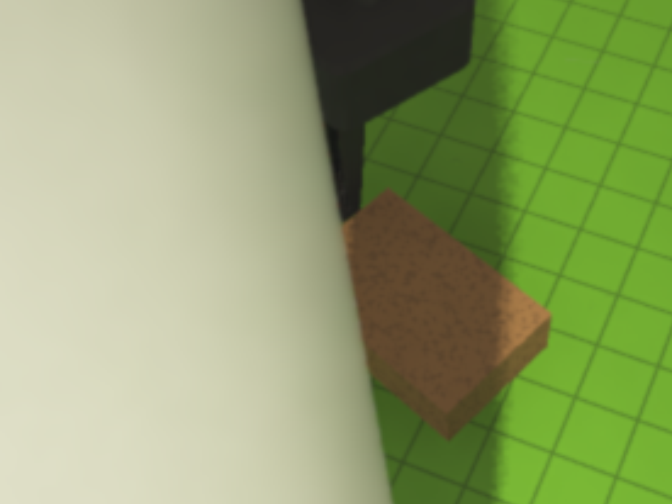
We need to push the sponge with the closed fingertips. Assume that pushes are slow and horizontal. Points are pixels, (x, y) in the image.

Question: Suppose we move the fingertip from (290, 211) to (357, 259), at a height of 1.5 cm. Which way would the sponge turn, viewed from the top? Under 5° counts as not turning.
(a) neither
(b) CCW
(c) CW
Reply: a
